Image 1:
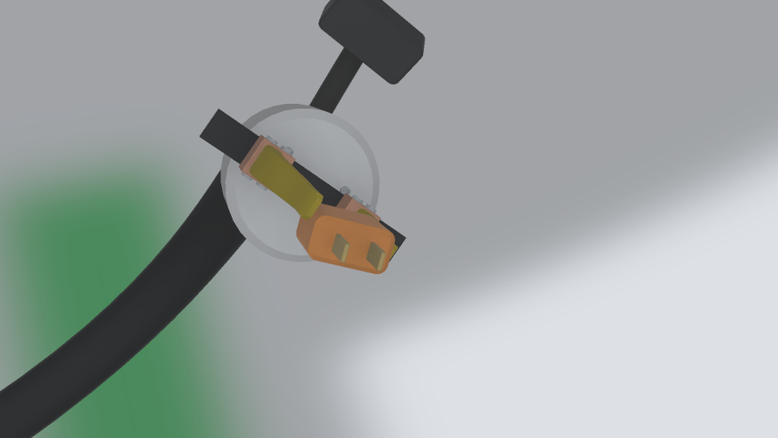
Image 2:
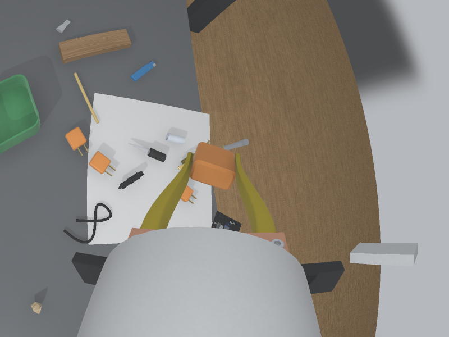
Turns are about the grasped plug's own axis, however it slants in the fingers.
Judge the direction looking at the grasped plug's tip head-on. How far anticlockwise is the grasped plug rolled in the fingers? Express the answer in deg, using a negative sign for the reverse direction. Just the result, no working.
20
